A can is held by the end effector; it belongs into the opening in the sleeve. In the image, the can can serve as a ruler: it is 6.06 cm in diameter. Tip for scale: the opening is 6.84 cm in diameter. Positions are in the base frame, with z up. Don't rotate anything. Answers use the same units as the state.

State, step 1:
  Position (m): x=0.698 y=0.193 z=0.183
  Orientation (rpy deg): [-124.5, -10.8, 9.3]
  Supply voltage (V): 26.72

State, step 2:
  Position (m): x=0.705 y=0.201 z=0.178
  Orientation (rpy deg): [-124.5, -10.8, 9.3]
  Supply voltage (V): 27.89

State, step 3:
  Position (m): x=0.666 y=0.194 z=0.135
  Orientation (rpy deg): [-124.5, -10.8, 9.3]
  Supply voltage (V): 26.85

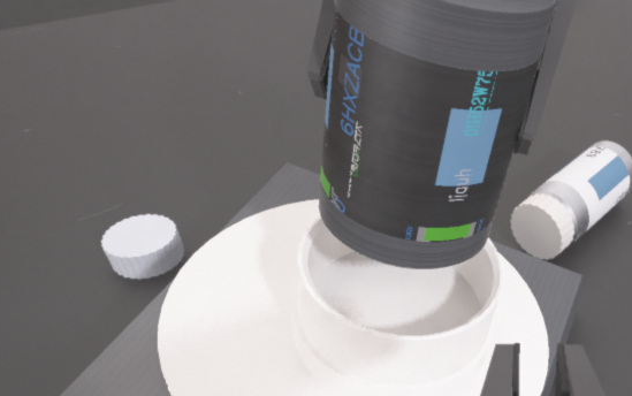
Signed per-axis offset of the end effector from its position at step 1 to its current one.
x=-0.032 y=0.001 z=-0.048
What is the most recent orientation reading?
[-124.5, -10.8, 9.3]
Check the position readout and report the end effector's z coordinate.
0.135 m
